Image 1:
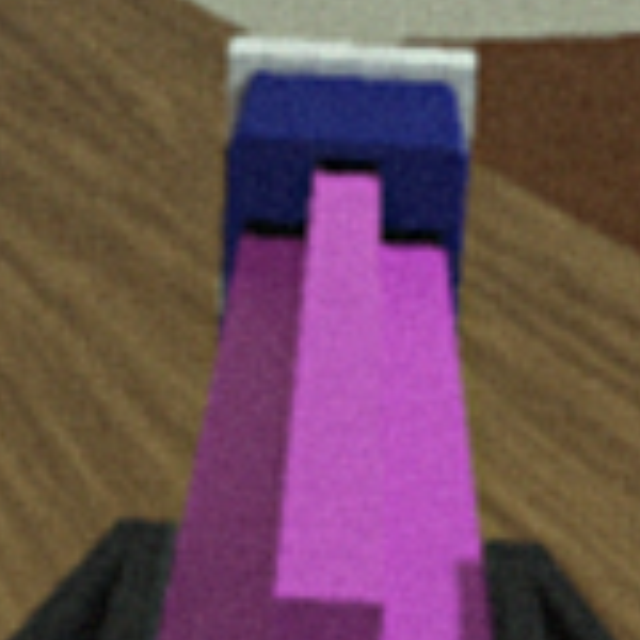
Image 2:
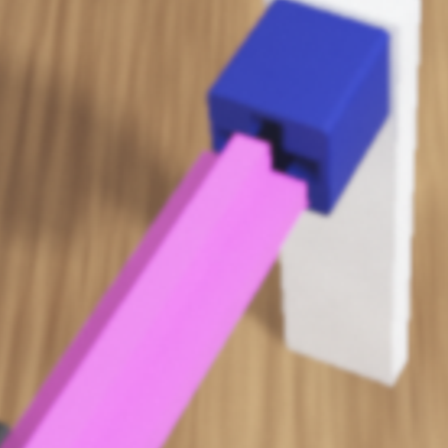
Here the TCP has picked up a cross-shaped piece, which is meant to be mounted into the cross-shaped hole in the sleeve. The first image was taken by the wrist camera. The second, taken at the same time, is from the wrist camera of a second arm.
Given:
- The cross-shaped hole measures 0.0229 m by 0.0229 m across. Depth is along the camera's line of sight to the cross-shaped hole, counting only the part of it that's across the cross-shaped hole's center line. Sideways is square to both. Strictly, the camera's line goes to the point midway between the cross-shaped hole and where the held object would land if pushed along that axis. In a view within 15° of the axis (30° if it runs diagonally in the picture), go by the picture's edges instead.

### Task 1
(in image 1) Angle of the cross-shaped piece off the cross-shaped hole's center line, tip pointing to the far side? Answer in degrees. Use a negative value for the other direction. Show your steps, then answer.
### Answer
If it were straight, the cross-shaped piece would be seen about 19° from end-on
It's seen about 19° from end-on
Its tail end leans 19 - 19 = 0°
=> 0
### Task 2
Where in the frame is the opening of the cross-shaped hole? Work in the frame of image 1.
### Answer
(342, 254)
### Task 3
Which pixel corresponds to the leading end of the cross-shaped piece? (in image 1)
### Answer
(341, 273)
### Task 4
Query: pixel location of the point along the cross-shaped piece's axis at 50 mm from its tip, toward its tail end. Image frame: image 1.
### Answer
(332, 463)
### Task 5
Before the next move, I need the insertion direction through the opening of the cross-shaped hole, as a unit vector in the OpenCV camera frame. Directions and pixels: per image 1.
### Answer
[0.01, -0.29, 0.96]
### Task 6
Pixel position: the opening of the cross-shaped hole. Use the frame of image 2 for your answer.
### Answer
(269, 156)
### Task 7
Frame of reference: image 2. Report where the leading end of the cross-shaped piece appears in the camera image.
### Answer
(255, 178)
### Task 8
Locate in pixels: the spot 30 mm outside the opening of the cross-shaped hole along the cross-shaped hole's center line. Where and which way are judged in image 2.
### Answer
(201, 260)
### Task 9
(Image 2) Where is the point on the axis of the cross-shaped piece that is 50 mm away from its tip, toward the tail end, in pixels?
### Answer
(135, 362)
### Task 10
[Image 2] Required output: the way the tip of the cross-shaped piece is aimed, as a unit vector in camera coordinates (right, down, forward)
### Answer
[0.37, -0.73, 0.57]
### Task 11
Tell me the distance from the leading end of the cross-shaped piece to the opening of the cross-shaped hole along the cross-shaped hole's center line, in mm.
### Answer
6.5 mm
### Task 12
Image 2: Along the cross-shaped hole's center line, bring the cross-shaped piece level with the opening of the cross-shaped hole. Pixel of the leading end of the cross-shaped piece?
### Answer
(269, 156)
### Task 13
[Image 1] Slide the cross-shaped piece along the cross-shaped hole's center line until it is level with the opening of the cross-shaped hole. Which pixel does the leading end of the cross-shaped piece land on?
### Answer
(341, 254)
